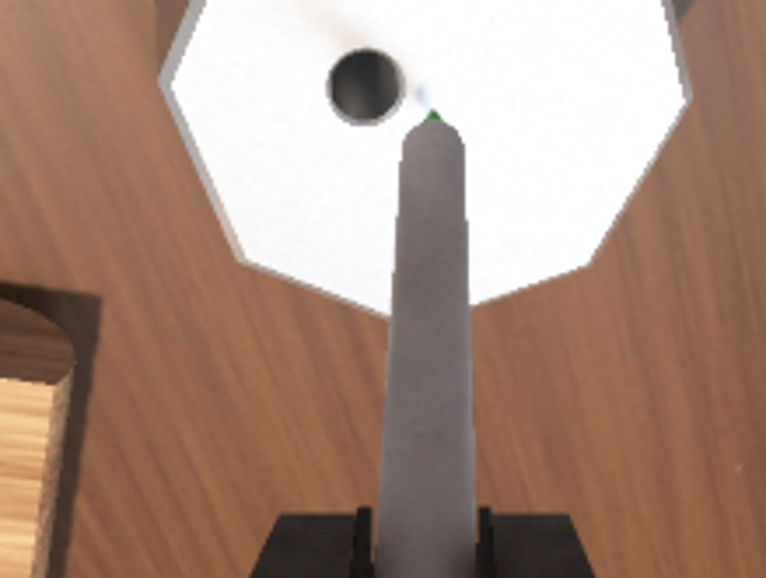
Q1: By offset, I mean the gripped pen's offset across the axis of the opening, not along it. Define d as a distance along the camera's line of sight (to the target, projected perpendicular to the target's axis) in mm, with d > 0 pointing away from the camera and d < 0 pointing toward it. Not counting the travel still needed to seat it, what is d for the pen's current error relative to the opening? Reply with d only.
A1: 6.7

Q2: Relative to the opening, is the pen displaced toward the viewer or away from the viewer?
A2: Away from the viewer

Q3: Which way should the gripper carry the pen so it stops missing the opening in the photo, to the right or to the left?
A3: It should carry it to the left.

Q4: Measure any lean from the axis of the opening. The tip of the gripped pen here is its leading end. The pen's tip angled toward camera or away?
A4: away

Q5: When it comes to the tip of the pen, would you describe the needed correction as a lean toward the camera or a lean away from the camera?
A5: Toward

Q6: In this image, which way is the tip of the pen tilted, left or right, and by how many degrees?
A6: Right, 7 degrees

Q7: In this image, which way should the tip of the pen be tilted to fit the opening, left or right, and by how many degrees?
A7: Left, 7 degrees

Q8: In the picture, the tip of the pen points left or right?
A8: right
